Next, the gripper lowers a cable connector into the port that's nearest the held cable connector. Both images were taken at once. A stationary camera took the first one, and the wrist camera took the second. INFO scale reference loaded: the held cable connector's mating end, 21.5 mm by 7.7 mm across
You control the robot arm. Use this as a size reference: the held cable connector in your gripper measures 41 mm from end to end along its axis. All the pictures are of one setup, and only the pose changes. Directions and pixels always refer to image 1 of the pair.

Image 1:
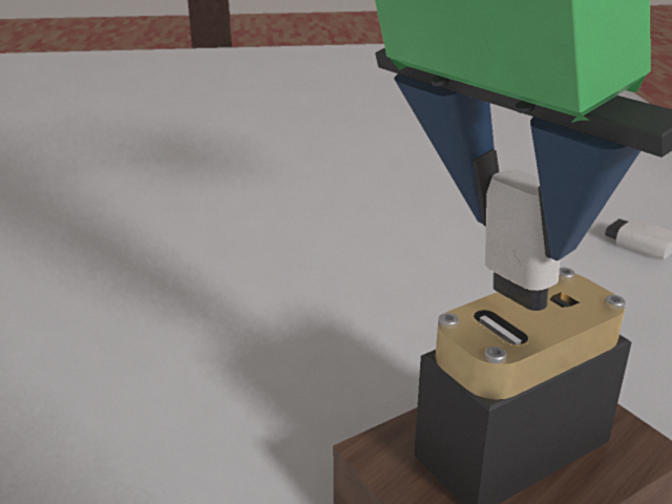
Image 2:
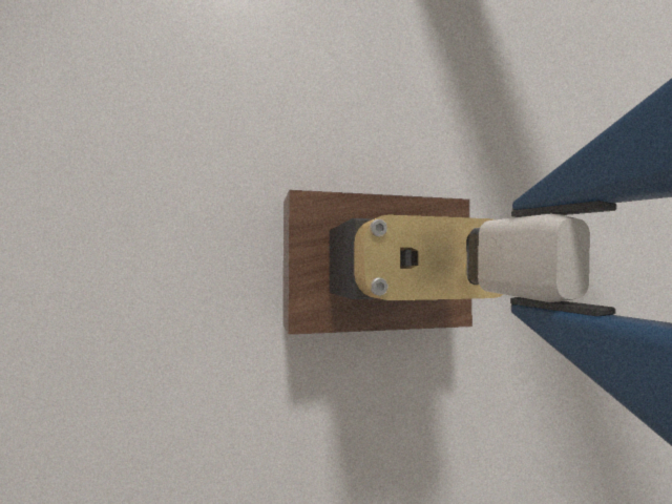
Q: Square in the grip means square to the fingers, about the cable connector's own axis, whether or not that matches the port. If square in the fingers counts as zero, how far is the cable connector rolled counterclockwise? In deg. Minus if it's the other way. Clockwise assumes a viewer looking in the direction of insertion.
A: 0
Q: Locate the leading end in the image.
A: (519, 296)
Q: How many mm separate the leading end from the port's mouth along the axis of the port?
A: 10 mm

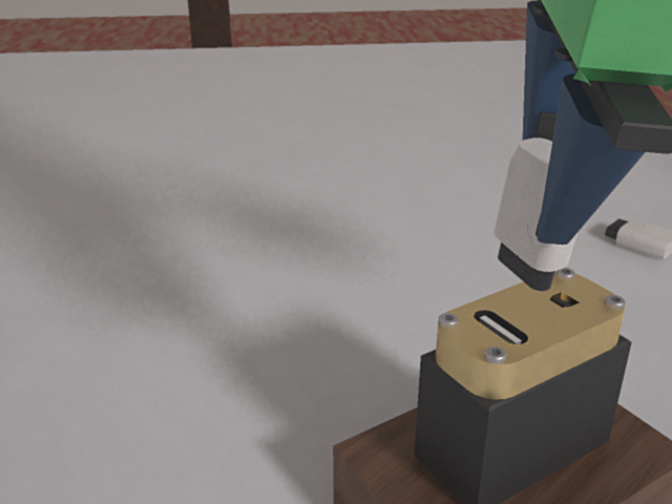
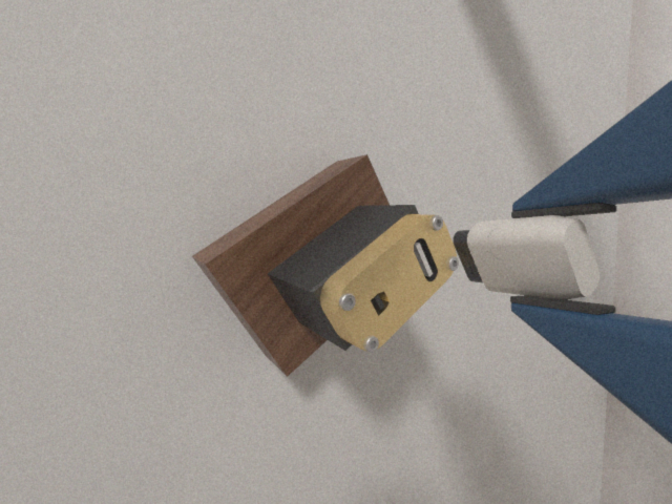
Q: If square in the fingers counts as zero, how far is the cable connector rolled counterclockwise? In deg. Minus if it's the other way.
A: 32
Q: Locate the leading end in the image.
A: (523, 271)
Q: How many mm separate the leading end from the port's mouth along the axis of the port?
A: 24 mm

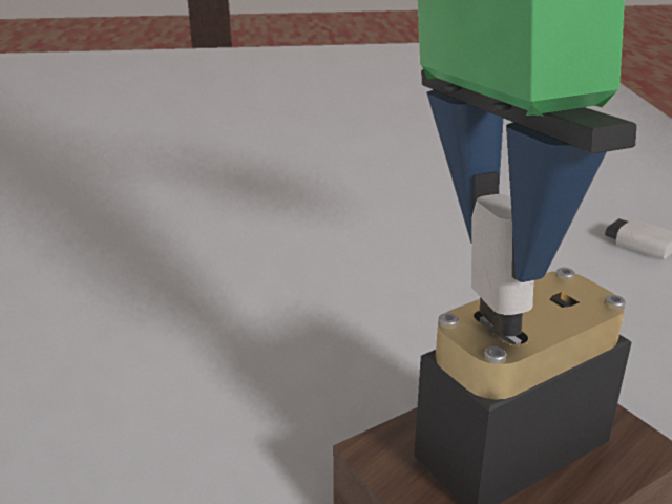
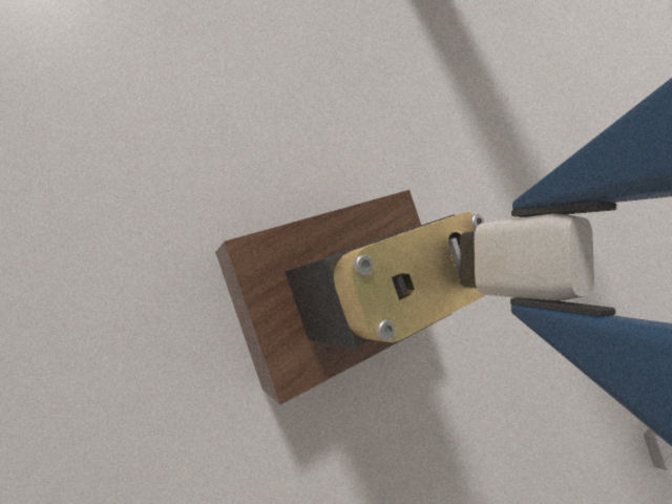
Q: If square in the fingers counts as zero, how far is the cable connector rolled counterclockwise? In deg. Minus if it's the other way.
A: 0
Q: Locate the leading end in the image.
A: (500, 320)
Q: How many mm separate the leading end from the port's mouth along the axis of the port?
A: 2 mm

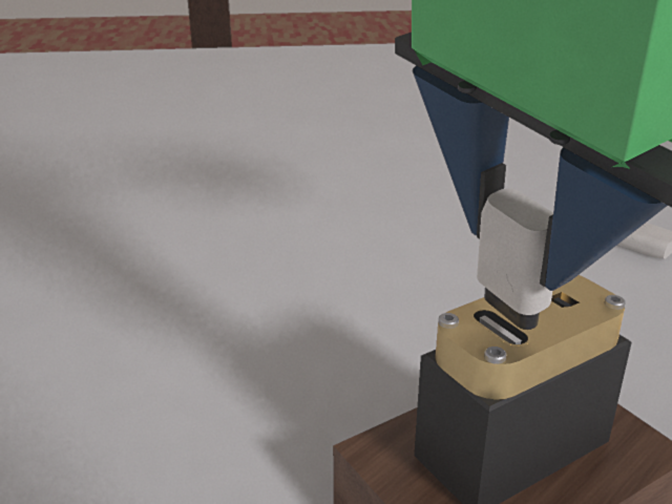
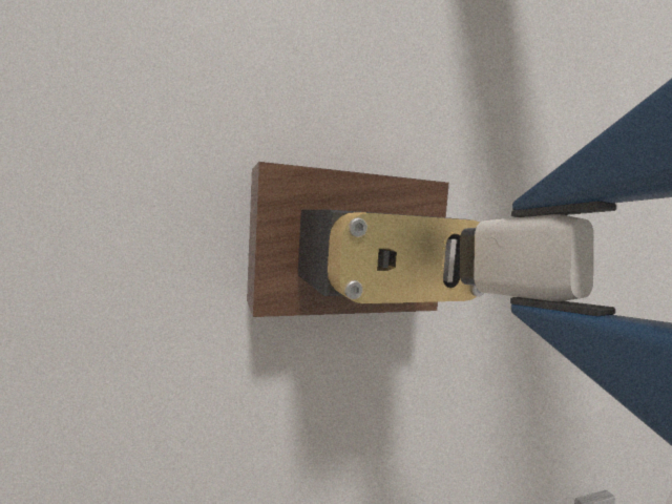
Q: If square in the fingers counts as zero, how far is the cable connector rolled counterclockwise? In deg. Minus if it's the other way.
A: 0
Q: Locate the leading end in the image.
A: (510, 309)
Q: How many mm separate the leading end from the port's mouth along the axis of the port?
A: 8 mm
